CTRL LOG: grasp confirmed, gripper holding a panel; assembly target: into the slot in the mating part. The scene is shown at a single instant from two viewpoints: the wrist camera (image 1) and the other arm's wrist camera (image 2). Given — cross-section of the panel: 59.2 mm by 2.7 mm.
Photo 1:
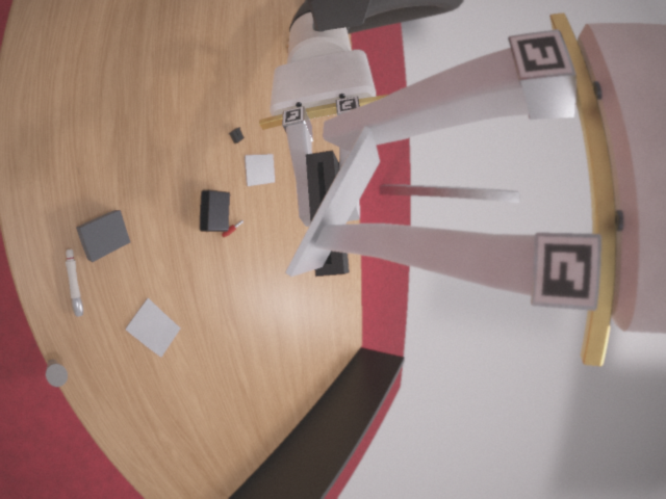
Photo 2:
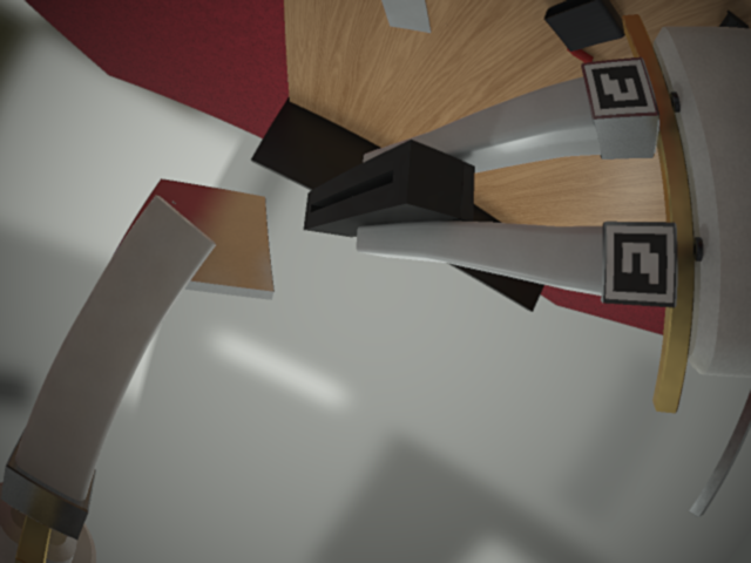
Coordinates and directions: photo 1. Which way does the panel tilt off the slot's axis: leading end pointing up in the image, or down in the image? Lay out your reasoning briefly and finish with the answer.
Leading end at [348, 212]
30 mm back along its center line: [335, 205]
If it were straight, that would be at [338, 200]
The difference has a component of 4.5 px down in the image
At about 2.54 px/mm, that's 4.5 / 2.54 = 1.8 mm
Its back end leans asin(1.8 / 30) = 3° that way, so its leading end points up in the image
=> Up

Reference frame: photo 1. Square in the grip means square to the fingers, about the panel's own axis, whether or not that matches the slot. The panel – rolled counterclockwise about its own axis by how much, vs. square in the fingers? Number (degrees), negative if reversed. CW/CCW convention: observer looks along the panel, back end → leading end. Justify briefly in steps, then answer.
Across its leading end, its midline runs from [319, 265] to [377, 160]
Square in the fingers, that would run from [345, 273] to [351, 154]
So it's rolled about 26° clockwise
=> -26

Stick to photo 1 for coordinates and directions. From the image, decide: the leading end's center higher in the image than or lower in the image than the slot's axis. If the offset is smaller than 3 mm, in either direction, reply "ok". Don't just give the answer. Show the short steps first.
Leading end at [348, 212], slot at [324, 211]
Gap along the axis ≈ 21.9 mm
Pushed straight in, it lands at [353, 219]
Its miss has a component of 8.4 px down in the image
Scale that way ≈ 1.75 px/mm
Offset = 8.4 / 1.75 = 4.8 mm
=> Lower

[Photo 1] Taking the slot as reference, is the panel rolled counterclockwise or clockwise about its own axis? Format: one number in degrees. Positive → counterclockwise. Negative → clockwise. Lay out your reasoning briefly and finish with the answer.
Across its leading end, its midline runs from [319, 265] to [377, 160]
Matched to the slot, that would run from [354, 273] to [342, 155]
So it's rolled about 35° clockwise
=> -35

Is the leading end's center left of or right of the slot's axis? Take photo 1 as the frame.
Right

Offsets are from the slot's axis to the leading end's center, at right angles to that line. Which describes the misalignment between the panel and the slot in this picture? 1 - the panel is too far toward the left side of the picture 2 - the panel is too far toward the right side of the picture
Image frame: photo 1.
2

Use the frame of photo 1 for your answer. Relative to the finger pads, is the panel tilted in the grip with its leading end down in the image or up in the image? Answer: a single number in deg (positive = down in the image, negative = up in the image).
-4

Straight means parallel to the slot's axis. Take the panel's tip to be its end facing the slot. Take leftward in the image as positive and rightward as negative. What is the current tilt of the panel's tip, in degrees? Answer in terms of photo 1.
-2°
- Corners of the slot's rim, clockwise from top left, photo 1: [316, 162], [322, 161], [331, 263], [325, 264]
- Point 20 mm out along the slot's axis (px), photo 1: [315, 205]
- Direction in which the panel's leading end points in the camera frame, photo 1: [0.22, -0.02, 0.98]
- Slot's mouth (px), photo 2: [342, 195]
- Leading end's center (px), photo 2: [267, 236]
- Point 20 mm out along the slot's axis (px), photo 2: [284, 184]
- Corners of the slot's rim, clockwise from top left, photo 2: [311, 204], [393, 169], [392, 182], [310, 213]
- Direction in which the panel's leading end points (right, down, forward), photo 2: [0.87, 0.13, 0.48]
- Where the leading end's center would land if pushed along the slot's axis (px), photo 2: [329, 244]

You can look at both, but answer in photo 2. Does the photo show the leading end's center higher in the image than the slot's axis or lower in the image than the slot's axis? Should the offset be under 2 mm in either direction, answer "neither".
Lower

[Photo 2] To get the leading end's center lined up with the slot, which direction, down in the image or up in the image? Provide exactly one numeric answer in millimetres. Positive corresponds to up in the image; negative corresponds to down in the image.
17.2

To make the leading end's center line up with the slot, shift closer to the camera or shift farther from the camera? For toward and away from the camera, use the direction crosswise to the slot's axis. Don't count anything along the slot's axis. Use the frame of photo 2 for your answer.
Closer
